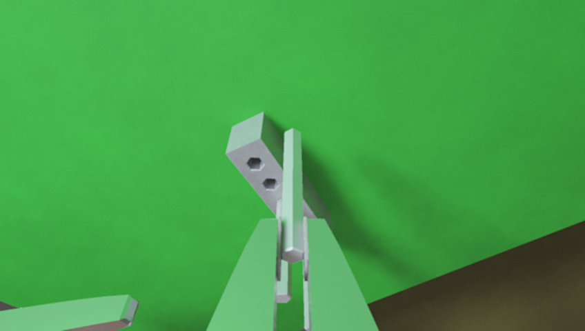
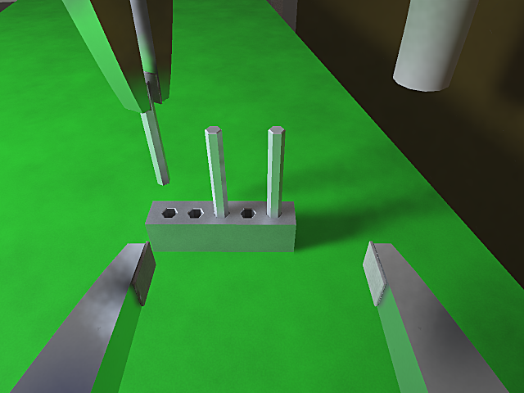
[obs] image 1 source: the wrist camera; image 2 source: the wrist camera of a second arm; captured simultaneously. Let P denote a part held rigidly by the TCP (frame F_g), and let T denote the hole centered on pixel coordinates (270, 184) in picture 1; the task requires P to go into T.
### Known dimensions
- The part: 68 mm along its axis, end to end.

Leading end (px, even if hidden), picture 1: (292, 135)
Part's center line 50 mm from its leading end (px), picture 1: (292, 213)
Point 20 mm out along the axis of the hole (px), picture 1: (268, 211)
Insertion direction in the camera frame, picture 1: [0.00, -0.63, 0.78]
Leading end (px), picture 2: (164, 182)
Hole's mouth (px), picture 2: (195, 212)
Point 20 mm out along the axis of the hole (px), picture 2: (191, 187)
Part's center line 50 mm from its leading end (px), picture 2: (148, 113)
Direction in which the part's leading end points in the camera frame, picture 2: [0.00, 0.76, 0.65]
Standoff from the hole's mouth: 2.6 mm
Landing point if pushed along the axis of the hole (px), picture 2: (165, 185)
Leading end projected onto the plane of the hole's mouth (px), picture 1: (292, 132)

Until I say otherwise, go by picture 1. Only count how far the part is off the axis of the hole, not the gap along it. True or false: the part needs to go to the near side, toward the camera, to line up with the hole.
False

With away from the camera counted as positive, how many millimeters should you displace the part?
34.1 mm

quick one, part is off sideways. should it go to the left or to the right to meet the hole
to the left

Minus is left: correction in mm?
-10.0 mm
